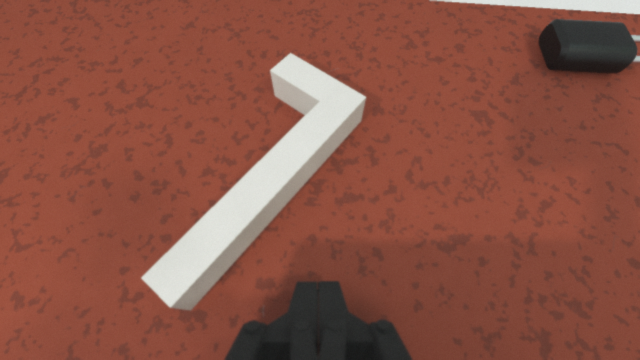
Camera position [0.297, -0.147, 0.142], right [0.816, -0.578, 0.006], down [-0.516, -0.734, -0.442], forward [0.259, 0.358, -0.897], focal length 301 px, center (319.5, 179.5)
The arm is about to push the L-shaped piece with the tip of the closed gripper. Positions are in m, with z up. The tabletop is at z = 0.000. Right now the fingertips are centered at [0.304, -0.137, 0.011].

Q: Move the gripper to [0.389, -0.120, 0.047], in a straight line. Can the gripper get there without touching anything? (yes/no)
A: yes

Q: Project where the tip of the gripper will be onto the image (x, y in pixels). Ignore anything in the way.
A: [467, 116]

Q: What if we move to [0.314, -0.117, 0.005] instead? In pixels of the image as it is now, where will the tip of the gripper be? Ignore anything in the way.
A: [309, 245]

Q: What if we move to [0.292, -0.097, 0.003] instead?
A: [249, 238]

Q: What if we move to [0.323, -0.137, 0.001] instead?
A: [351, 272]
